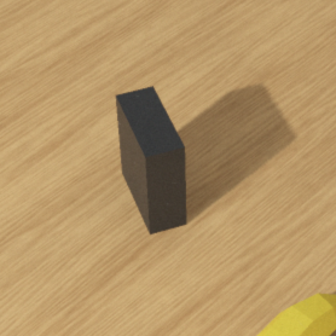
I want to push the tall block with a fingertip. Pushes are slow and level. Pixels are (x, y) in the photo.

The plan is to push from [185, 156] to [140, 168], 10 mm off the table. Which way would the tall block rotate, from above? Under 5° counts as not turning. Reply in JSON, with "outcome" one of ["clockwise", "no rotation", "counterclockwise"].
{"outcome": "counterclockwise"}
